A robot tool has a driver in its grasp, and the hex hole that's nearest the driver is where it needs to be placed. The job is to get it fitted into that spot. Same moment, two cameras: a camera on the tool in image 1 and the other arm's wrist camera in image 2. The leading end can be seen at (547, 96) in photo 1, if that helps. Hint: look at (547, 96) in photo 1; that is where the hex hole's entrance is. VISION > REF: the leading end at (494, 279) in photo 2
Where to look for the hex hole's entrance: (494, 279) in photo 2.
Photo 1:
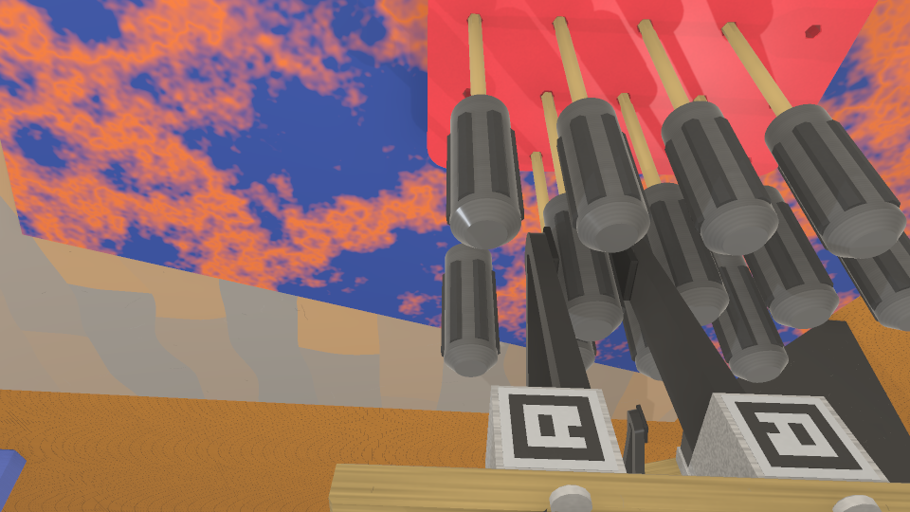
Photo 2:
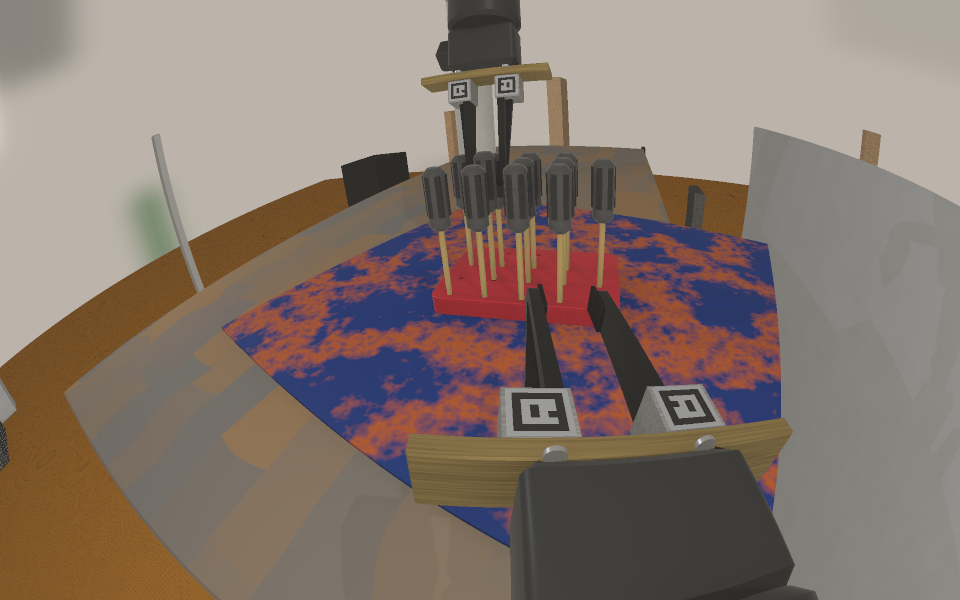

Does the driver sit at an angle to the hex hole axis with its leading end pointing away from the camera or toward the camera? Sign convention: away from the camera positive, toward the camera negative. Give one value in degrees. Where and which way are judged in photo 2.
0.0

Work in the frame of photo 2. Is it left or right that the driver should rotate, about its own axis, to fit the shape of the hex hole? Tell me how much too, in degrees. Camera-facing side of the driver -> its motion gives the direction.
0.0°

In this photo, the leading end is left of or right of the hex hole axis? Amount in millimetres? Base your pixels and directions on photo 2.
0 mm
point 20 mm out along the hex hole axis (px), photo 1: (553, 132)
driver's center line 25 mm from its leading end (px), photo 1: (556, 141)
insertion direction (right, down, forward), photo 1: [0.00, -0.74, 0.67]
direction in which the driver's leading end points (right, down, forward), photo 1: [0.00, -0.74, 0.67]
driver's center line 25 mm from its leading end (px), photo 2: (491, 248)
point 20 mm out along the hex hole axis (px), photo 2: (492, 255)
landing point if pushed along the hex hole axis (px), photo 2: (494, 279)
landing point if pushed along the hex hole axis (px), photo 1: (547, 96)
